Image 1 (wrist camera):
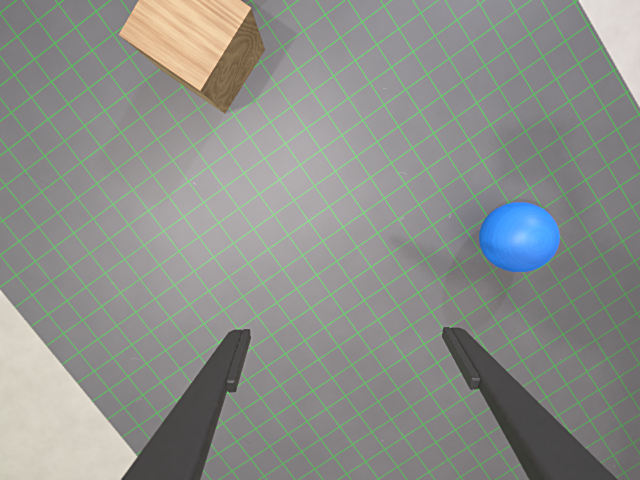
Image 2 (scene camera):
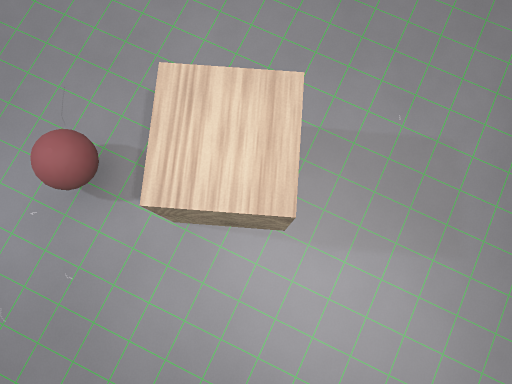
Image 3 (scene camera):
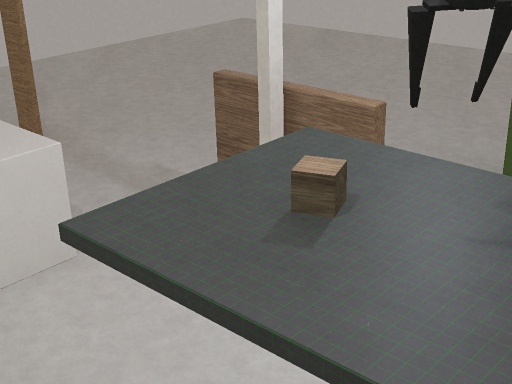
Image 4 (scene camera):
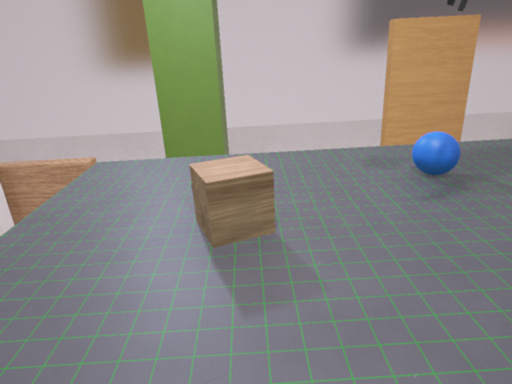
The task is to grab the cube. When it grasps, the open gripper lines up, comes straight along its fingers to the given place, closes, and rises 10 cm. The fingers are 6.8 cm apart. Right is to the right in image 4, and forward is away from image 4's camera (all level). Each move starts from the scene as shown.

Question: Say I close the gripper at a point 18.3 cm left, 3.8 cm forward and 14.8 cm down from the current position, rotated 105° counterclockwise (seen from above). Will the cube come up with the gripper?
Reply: No

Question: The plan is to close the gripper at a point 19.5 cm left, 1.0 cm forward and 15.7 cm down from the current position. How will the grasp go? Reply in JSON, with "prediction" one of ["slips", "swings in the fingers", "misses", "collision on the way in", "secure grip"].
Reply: {"prediction": "collision on the way in"}

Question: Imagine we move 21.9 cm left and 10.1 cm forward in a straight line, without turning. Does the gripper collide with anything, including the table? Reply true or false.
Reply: false
